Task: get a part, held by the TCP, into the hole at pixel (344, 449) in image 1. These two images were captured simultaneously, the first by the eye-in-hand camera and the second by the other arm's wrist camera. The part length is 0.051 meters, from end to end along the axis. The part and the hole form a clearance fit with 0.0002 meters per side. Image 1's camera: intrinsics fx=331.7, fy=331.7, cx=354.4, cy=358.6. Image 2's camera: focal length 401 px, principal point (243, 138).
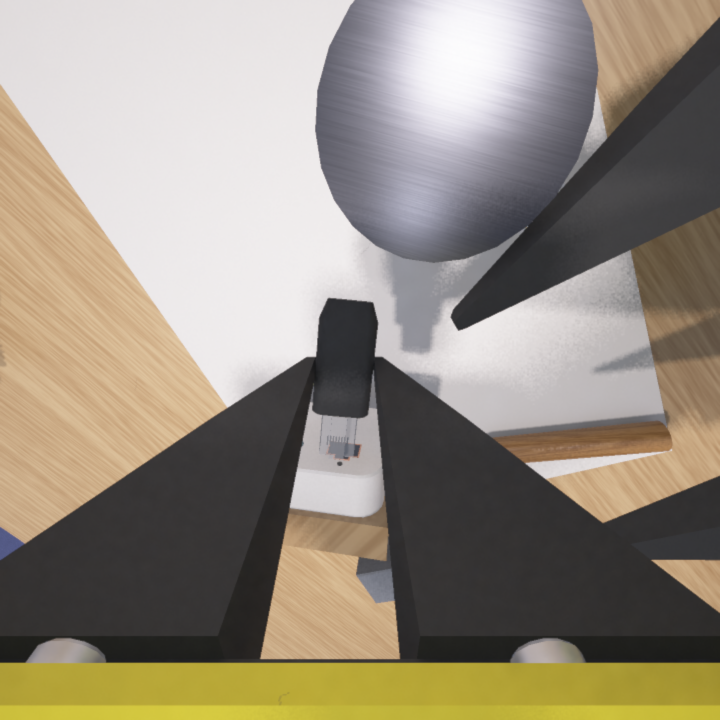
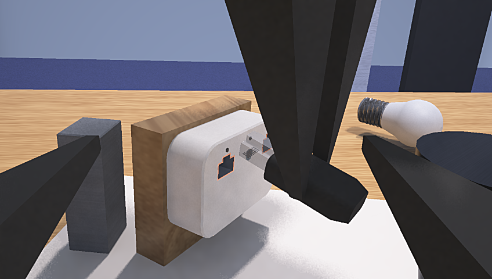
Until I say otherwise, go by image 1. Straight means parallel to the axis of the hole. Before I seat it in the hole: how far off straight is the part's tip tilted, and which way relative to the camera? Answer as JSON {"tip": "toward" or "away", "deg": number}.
{"tip": "toward", "deg": 11.9}
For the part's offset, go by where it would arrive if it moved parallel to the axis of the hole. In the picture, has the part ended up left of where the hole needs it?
Yes
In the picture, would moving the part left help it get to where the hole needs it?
No
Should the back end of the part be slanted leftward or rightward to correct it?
It should be slanted leftward.
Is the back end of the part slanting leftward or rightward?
It slants rightward.
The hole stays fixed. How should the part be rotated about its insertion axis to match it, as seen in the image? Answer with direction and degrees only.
clockwise 9.3 degrees
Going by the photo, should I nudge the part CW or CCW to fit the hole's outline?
Nudge it 9.3° CW.
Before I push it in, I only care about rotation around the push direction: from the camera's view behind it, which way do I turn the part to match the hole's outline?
Clockwise
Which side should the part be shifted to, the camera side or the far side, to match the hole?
The far side, 14.1 mm.
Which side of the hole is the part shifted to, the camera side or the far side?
The camera side, 14.1 mm.
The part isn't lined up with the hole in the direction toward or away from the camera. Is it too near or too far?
Too near
